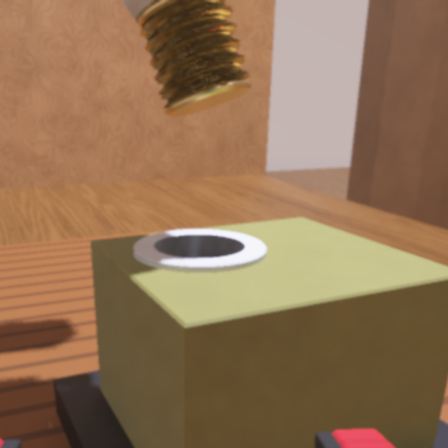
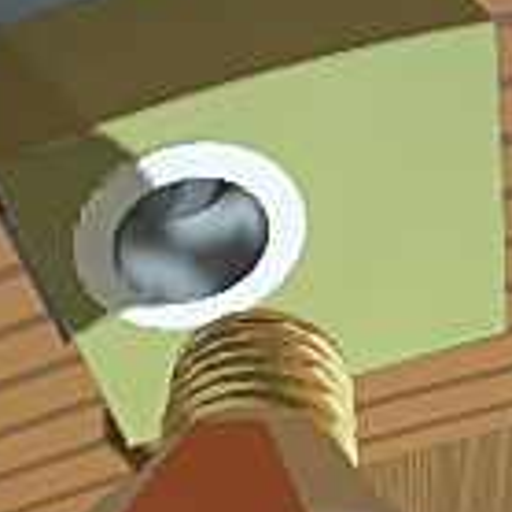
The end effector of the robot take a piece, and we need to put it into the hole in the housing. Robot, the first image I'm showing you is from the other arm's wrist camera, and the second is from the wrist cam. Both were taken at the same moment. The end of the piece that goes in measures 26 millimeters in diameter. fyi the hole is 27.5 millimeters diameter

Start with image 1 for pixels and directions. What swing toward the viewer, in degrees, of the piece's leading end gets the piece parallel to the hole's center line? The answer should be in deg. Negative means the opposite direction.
-9

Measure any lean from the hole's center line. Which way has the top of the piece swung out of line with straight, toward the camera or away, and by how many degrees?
Away from the camera, 9°
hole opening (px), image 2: (191, 242)

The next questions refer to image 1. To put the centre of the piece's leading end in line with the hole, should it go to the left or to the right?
left

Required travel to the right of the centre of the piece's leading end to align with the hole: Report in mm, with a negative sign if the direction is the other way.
-2.2
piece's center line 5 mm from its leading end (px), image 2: (260, 401)
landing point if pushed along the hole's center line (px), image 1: (206, 241)
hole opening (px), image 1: (199, 245)
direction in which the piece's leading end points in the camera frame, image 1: [0.30, 0.93, 0.20]
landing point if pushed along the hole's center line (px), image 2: (209, 223)
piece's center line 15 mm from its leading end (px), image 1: (193, 47)
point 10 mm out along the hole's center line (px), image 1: (199, 212)
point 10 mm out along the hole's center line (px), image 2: (202, 277)
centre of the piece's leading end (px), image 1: (209, 103)

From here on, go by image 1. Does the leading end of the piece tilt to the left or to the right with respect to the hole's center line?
right

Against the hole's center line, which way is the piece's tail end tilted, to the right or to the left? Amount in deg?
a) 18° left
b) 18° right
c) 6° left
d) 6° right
a

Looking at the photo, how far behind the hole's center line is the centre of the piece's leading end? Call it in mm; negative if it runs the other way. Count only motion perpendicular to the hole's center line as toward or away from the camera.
4.2

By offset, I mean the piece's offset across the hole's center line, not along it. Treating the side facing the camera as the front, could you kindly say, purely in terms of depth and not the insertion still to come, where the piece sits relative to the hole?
Behind it
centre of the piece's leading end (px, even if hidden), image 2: (261, 382)

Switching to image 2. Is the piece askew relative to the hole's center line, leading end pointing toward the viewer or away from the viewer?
away

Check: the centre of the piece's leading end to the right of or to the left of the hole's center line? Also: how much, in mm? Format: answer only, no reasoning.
right, 3.8 mm

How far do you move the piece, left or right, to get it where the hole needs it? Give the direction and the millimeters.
3.8 mm left
